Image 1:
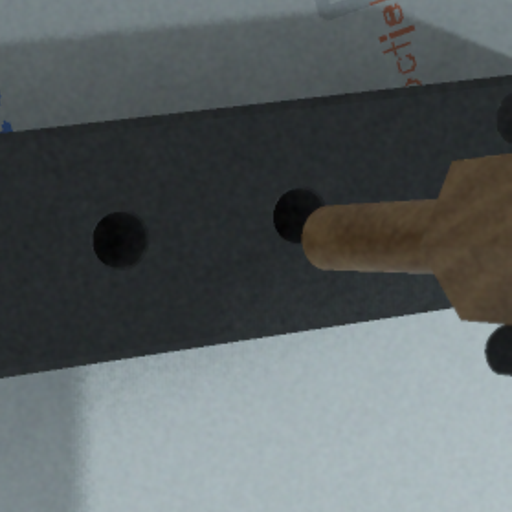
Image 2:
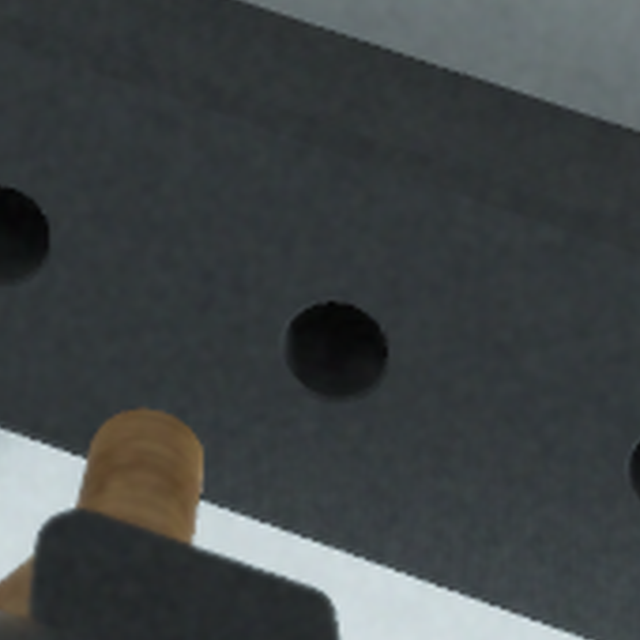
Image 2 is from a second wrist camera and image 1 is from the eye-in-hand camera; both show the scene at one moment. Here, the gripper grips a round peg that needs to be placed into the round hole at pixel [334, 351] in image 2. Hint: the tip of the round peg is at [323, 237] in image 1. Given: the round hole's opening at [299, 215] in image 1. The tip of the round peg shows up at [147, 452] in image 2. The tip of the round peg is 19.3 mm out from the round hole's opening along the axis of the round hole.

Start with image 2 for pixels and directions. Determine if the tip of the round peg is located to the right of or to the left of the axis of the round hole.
Left

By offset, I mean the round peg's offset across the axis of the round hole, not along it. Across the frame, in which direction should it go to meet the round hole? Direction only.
right

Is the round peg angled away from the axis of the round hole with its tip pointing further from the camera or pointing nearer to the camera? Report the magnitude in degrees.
0°
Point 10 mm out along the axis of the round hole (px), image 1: [346, 213]
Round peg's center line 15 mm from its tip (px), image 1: [432, 236]
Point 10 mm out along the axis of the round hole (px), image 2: [317, 412]
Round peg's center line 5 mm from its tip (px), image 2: [139, 494]
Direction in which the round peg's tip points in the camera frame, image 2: [0.11, -0.39, 0.92]
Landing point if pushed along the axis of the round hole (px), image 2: [203, 331]
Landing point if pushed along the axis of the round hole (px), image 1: [236, 238]
